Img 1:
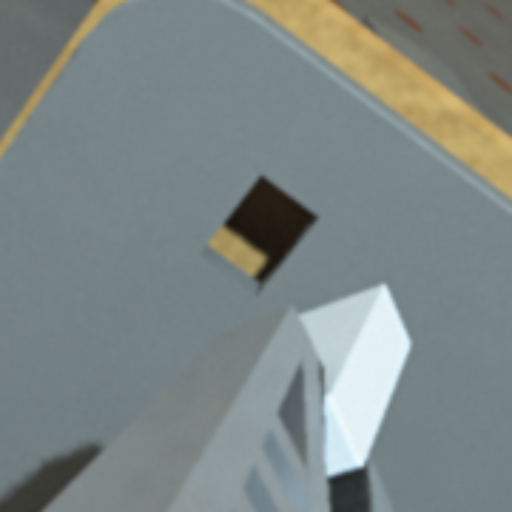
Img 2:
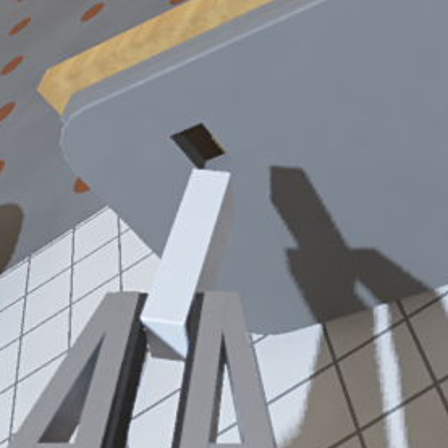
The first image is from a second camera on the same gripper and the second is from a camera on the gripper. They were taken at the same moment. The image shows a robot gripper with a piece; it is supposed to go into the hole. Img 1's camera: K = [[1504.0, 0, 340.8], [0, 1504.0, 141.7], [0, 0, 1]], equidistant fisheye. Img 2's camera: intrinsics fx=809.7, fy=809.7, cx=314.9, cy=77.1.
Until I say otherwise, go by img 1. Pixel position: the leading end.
[348, 331]

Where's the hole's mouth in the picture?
[258, 236]

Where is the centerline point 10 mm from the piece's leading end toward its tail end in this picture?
[328, 369]

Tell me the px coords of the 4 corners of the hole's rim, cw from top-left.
[261, 174], [319, 217], [255, 296], [199, 254]

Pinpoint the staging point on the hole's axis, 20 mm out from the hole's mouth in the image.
[226, 308]

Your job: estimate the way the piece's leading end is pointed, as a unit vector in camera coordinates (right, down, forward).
[0.17, -0.20, 0.96]

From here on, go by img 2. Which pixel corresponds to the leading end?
[214, 190]

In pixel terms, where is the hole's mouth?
[202, 149]

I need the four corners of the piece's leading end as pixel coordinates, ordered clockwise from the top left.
[193, 168], [230, 171], [235, 212], [199, 208]

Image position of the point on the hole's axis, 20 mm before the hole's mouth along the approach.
[182, 229]

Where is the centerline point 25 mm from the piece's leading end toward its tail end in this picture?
[171, 325]

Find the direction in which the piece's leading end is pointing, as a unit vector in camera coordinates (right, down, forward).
[0.14, -0.64, 0.76]

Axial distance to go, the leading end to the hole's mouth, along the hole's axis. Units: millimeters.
20 mm

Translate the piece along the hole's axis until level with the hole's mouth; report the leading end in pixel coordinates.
[231, 112]

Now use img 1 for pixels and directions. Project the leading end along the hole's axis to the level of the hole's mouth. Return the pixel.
[365, 256]

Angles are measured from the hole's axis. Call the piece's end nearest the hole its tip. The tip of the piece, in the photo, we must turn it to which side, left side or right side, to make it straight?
left

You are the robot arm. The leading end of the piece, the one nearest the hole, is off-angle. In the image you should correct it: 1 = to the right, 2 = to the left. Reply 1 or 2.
2

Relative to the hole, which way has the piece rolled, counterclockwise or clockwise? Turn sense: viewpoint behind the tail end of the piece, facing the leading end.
clockwise

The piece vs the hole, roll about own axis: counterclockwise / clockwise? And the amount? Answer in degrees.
clockwise, 29 deg
